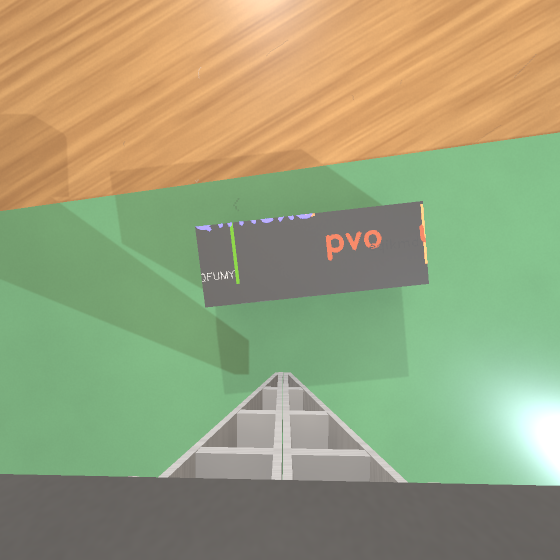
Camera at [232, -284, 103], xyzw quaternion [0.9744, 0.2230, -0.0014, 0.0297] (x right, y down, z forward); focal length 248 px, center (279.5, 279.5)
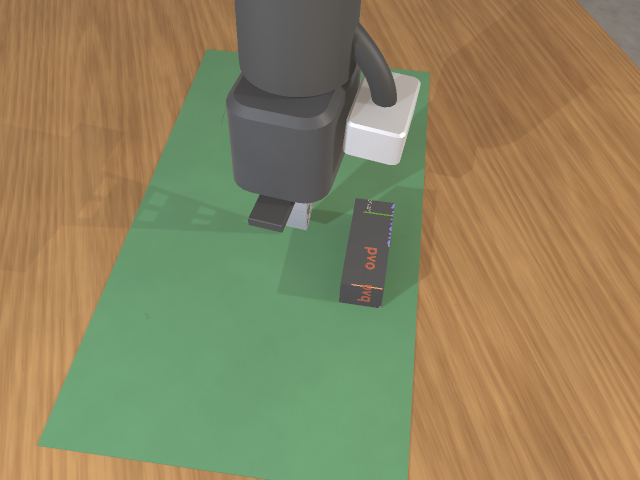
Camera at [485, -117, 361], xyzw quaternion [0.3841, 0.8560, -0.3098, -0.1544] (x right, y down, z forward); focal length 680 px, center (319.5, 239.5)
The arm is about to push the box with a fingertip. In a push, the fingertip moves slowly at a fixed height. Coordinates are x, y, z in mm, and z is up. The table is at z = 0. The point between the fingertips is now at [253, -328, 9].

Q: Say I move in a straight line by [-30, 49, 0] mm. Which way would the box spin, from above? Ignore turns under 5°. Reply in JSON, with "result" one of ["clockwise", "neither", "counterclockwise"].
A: {"result": "clockwise"}
